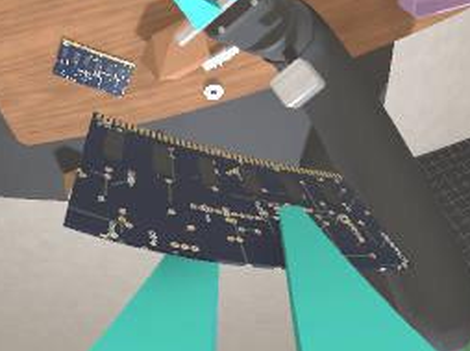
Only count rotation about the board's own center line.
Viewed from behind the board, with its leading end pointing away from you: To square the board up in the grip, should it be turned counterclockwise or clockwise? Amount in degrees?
counterclockwise, 24 degrees
